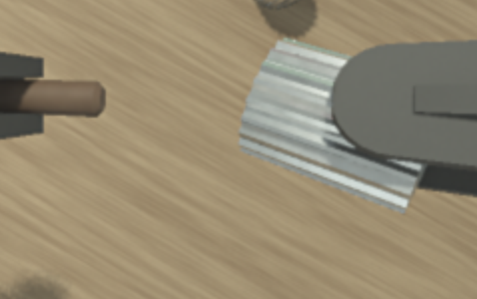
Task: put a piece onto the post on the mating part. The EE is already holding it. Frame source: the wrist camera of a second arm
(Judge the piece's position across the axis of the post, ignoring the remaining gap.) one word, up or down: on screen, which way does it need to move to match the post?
down
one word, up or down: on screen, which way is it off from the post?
up
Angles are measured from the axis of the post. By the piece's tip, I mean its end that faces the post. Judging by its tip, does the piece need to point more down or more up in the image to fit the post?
down
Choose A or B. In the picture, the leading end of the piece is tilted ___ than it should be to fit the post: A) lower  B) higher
B
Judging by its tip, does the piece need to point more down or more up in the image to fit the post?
down
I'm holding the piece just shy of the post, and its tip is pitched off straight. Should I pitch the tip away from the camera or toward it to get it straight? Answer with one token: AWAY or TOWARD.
TOWARD
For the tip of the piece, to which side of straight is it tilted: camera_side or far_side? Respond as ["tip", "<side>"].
["tip", "far_side"]
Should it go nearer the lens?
Yes
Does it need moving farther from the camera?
No.
